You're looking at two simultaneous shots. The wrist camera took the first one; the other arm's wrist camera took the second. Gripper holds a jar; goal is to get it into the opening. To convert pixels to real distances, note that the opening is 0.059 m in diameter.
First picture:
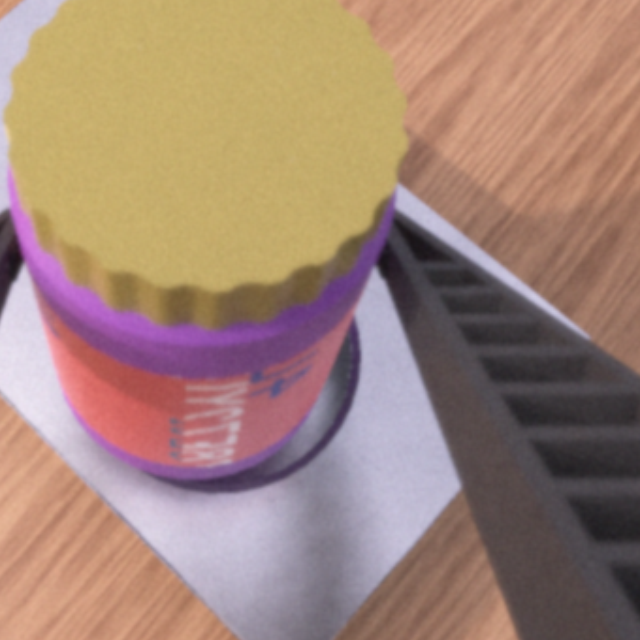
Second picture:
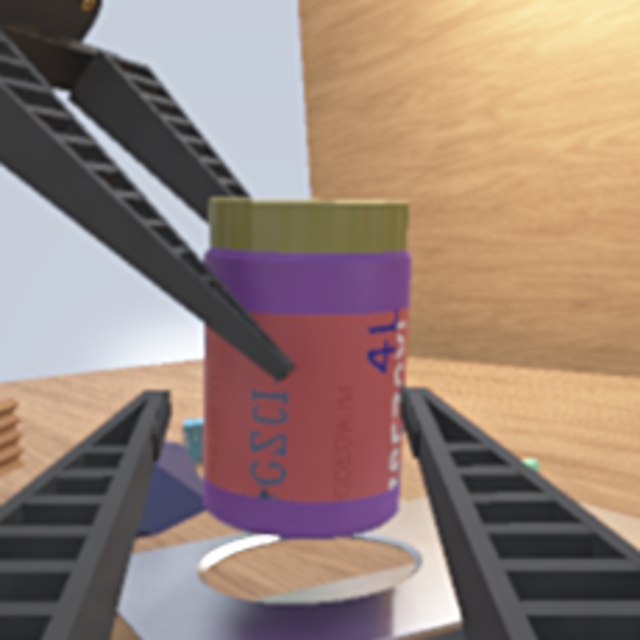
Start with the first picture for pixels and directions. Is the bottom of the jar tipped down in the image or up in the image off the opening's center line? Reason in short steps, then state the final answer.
Bottom at (190, 347)
50 mm back along its center line: (197, 234)
If it were straight, that would be at (187, 266)
The difference has a component of 32.3 px up in the image
At about 5.82 px/mm, that's 32.3 / 5.82 = 5.5 mm
Its back end leans asin(5.5 / 50) = 6° that way, so its bottom points down in the image
Answer: down
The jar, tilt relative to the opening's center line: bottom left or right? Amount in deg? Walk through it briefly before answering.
Bottom at (190, 347)
50 mm back along its center line: (197, 234)
If it were straight, that would be at (187, 266)
The difference has a component of 10.7 px right
At about 6.22 px/mm, that's 10.7 / 6.22 = 1.7 mm
Its back end leans asin(1.7 / 50) = 2° that way, so its bottom points left
Answer: 2° left
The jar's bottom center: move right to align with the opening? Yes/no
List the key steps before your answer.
Bottom at (190, 347), opening at (217, 347)
Gap along the axis ≈ 14.1 mm
Pushed straight in, it lands at (190, 364)
Its miss has a component of 27.0 px left
Scale that way ≈ 4.55 px/mm
Offset = 27.0 / 4.55 = 5.9 mm
Answer: yes
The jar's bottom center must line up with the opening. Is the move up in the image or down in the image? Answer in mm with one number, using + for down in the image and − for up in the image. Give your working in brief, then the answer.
Bottom at (190, 347), opening at (217, 347)
Gap along the axis ≈ 14.1 mm
Pushed straight in, it lands at (190, 364)
Its miss has a component of 16.1 px down in the image
Scale that way ≈ 4.43 px/mm
Offset = 16.1 / 4.43 = 3.6 mm
Answer: -3.6
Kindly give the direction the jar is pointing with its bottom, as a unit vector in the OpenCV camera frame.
[0.00, 0.47, 0.89]
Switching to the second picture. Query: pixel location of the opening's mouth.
(309, 562)
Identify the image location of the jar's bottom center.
(300, 508)
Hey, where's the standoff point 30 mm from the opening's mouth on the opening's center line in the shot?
(301, 457)
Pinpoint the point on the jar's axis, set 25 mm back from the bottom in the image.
(302, 422)
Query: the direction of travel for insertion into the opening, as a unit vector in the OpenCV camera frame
[0.08, 0.98, 0.16]
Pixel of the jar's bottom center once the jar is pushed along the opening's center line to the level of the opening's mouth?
(303, 555)
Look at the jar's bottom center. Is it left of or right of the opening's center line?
left
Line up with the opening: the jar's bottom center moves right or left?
right
